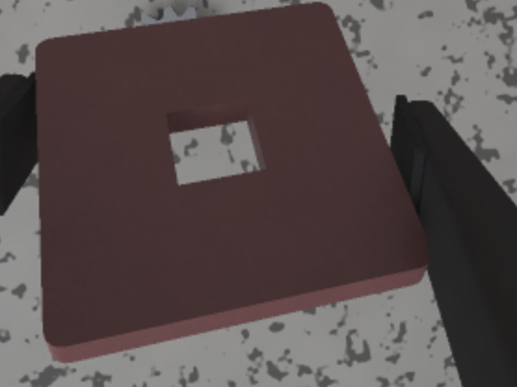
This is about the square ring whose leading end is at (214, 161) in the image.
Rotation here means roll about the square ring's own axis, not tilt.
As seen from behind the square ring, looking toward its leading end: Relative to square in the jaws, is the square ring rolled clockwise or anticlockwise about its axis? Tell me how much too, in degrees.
anticlockwise, 16.1°

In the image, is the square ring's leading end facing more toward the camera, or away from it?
away

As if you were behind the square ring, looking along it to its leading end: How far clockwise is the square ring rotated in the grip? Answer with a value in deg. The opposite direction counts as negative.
-16.1
